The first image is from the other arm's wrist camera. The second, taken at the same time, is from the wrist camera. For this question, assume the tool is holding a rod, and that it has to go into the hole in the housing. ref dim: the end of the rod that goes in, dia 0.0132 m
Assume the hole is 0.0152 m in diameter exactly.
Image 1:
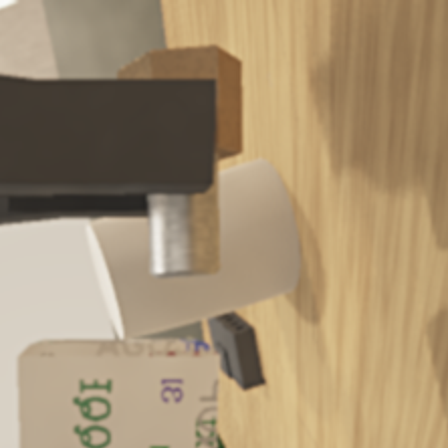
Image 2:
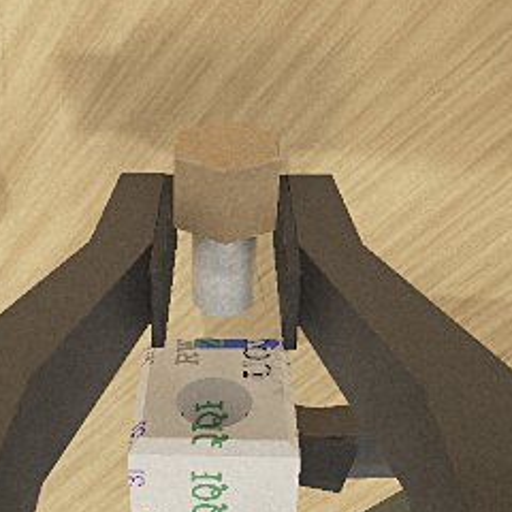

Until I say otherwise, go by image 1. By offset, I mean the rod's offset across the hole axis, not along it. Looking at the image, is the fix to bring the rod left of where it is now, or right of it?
The fix is to bring it left.

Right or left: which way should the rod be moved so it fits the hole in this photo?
left

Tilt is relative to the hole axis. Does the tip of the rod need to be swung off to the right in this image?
No.

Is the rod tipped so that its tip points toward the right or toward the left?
Its tip points toward the right.

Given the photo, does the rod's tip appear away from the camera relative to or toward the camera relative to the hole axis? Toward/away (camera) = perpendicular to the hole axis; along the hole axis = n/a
Toward

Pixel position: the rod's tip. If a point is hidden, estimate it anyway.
(185,276)

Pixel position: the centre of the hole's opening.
(91,341)

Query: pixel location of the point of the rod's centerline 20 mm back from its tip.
(182,163)

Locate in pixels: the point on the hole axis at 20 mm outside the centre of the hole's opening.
(91,234)

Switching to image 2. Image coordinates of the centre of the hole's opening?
(214,401)

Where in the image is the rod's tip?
(222,300)

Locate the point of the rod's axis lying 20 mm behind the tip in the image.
(224,219)

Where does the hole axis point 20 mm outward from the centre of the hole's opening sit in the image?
(214,317)

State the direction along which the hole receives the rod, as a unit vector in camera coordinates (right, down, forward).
[0.01, 0.88, 0.48]

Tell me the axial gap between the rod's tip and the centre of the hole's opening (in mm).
12

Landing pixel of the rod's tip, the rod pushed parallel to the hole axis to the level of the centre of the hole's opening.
(222,346)

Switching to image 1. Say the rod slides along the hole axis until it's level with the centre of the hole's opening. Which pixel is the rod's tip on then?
(184,340)

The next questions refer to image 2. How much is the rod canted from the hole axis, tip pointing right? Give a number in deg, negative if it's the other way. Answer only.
-0.9
